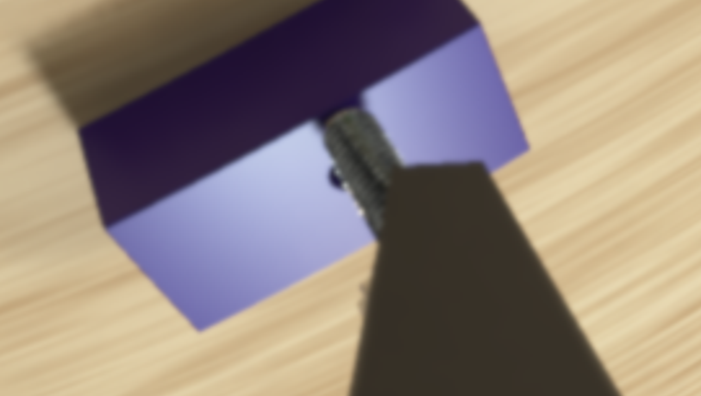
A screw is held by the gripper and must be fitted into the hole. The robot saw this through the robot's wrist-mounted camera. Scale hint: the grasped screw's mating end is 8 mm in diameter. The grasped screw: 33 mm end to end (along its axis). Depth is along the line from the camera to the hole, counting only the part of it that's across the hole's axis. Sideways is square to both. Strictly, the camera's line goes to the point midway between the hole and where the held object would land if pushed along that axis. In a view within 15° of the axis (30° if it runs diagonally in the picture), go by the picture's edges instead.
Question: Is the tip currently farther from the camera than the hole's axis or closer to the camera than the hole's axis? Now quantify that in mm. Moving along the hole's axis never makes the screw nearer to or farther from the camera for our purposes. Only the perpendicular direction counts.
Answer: 9.2 mm closer
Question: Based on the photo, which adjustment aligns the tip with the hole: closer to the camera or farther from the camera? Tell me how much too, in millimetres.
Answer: 9.2 mm farther
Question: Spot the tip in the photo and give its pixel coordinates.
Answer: (349, 130)
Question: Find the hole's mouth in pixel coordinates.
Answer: (356, 168)
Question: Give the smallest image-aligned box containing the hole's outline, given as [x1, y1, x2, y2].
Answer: [327, 145, 385, 191]
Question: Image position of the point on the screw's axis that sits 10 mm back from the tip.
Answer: (378, 180)
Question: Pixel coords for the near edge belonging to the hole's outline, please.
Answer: (346, 150)
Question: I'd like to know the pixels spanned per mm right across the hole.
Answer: 7.4
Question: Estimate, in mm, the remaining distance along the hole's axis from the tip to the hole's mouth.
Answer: 1.8 mm
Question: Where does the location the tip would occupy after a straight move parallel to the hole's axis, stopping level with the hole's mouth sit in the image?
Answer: (344, 122)
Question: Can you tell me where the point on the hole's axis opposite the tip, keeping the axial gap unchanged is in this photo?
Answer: (361, 177)
